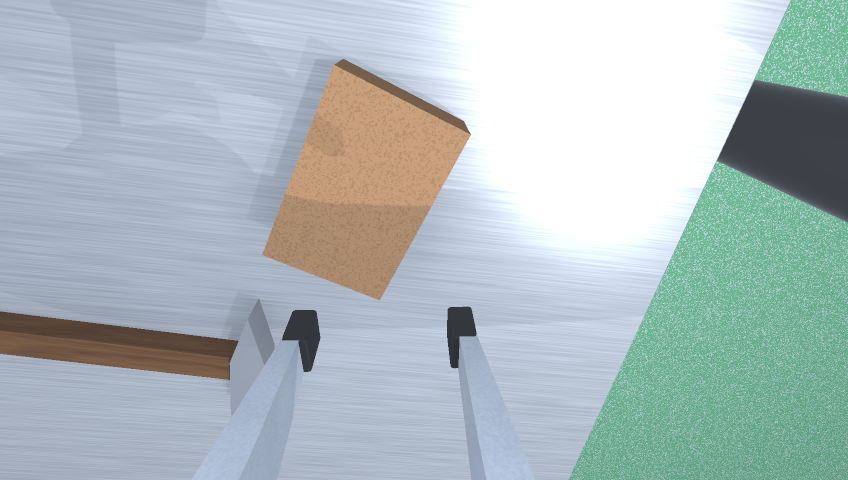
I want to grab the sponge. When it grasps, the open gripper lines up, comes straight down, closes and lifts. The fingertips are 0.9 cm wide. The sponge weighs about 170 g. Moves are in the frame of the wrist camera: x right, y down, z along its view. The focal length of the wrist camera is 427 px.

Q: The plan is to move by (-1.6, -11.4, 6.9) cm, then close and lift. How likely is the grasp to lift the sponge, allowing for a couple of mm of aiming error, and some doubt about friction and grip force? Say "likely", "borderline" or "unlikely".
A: unlikely
